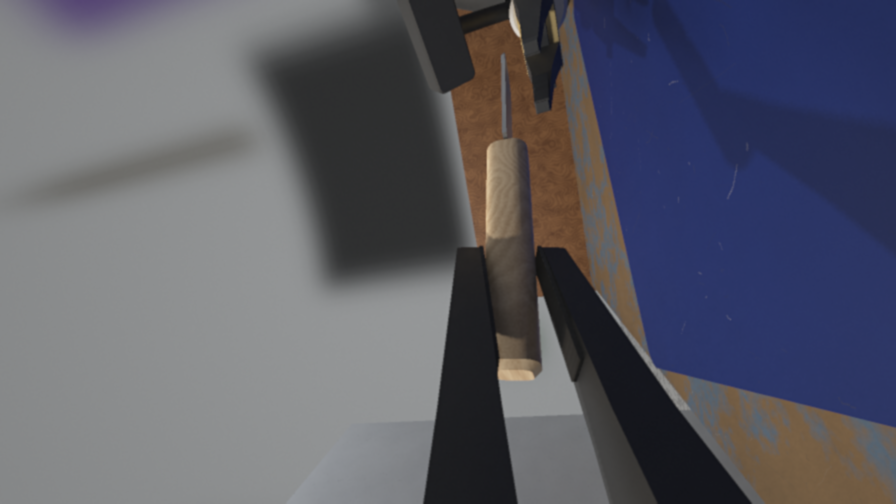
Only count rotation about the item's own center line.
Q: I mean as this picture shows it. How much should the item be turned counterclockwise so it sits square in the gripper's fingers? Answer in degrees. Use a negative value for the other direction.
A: -16
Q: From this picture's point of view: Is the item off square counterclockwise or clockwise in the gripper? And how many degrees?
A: counterclockwise, 16°
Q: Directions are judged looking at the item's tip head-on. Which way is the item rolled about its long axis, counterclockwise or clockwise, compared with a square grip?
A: clockwise
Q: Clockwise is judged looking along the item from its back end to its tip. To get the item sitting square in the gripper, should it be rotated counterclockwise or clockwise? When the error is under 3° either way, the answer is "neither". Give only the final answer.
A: clockwise
